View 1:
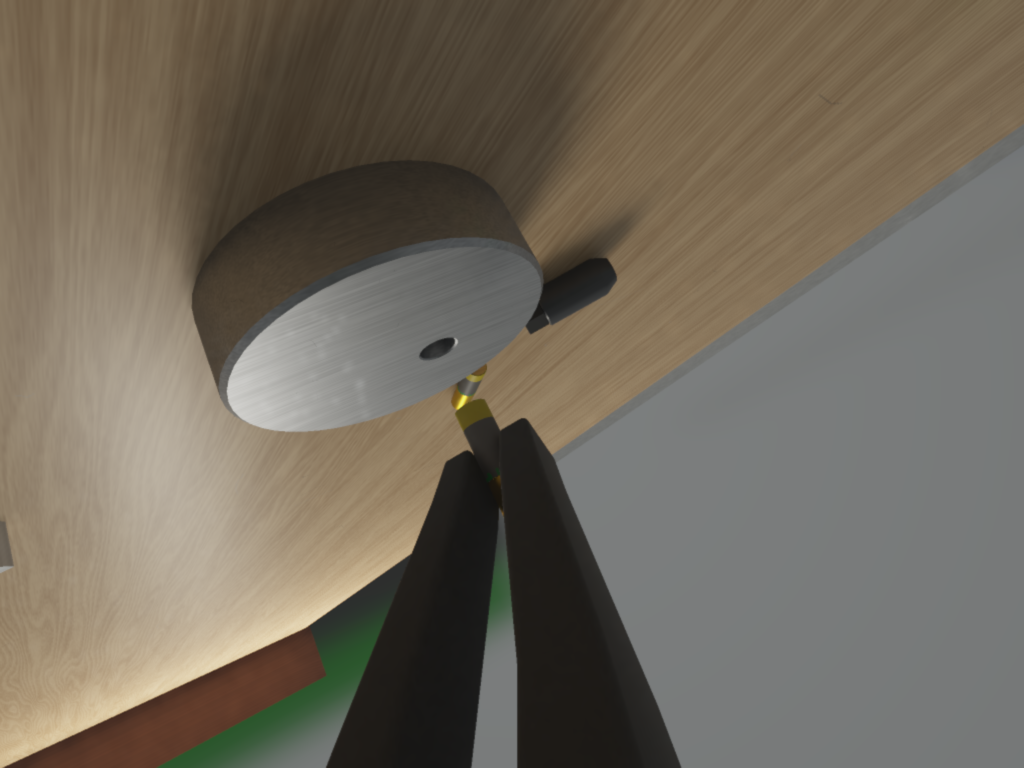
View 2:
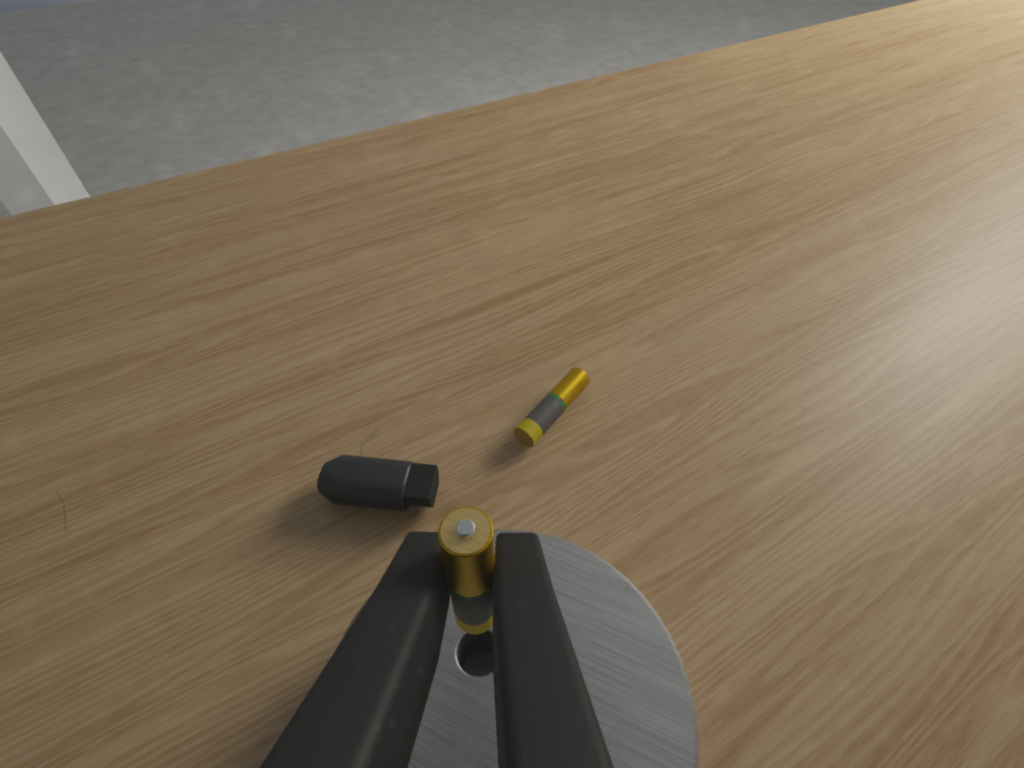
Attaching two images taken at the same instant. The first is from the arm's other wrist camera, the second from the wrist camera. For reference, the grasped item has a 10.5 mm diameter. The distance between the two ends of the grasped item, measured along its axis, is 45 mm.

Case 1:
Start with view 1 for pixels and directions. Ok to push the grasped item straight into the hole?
Not yet. Move the grasped item 1 mm to the left and 3 mm toward the viewer. Then slide it straight in.
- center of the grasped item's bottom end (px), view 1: (469, 406)
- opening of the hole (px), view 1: (438, 349)
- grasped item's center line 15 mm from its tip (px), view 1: (490, 448)
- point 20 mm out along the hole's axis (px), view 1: (464, 403)
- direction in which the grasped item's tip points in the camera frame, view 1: [-0.44, -0.85, 0.28]
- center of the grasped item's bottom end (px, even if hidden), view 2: (475, 612)
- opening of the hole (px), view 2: (478, 651)
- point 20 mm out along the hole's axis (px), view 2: (475, 626)
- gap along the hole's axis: 21 mm
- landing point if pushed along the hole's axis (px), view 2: (479, 639)
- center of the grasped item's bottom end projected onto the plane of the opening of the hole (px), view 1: (442, 351)
